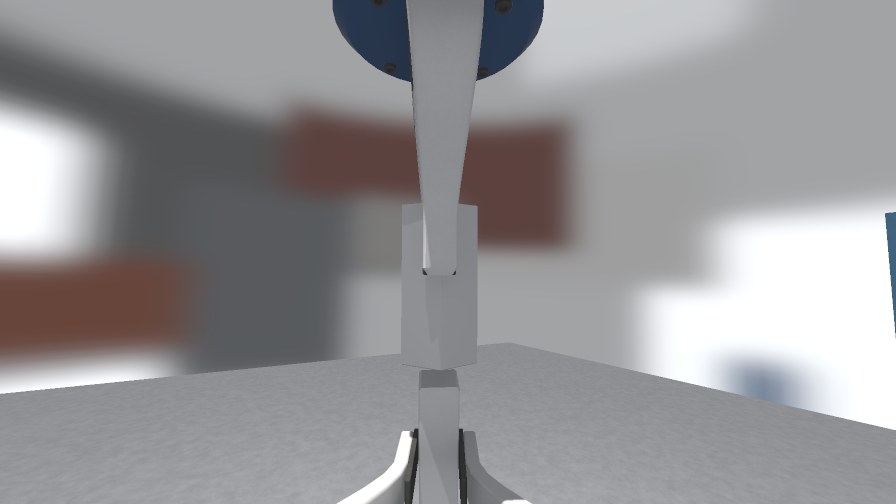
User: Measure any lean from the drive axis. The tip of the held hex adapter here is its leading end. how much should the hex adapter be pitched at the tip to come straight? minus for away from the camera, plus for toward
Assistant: -10°

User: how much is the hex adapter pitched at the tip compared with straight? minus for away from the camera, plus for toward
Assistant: +10°

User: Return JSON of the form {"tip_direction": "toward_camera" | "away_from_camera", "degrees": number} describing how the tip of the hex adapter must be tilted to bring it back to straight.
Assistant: {"tip_direction": "away_from_camera", "degrees": 10}
